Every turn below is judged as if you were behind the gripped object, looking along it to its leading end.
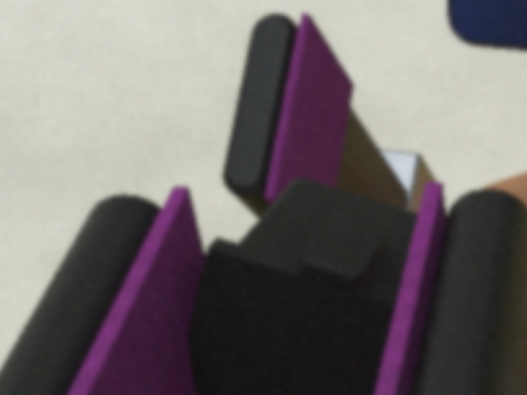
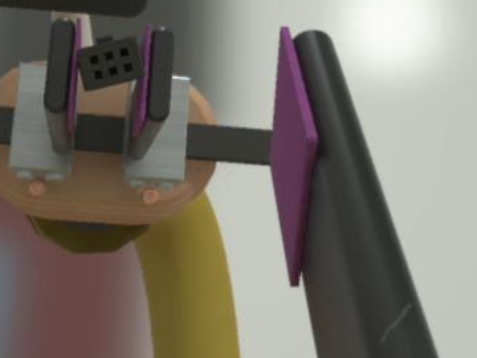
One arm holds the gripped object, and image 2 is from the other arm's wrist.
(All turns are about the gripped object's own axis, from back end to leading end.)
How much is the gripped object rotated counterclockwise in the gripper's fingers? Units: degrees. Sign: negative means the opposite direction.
-19
